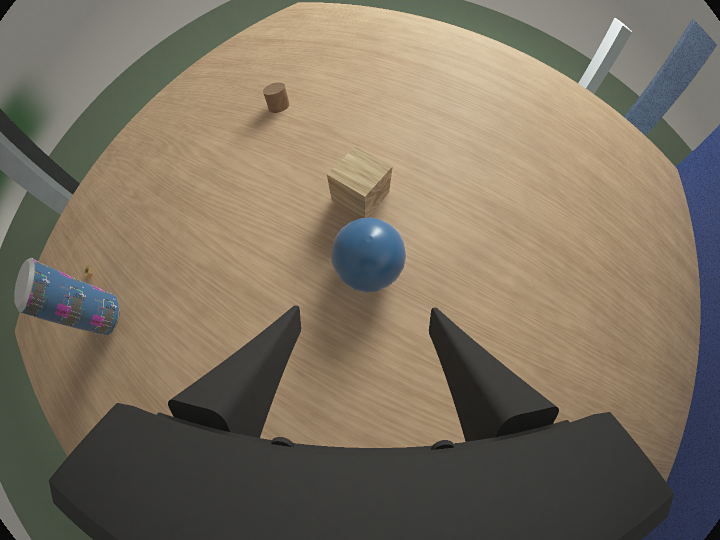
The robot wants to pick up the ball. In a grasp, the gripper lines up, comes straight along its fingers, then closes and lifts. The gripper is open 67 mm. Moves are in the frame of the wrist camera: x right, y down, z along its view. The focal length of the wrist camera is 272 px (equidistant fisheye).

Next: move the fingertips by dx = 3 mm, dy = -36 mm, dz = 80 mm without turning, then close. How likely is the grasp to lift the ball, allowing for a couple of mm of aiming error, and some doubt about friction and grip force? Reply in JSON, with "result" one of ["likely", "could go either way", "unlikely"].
{"result": "likely"}
